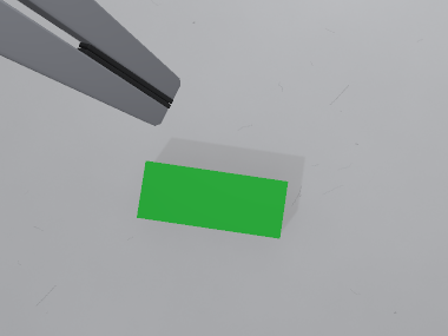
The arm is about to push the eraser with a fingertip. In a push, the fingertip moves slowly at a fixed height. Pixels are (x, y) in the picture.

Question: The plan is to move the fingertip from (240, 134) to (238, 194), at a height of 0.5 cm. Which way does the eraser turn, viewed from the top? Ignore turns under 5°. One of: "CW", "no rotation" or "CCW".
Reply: CW
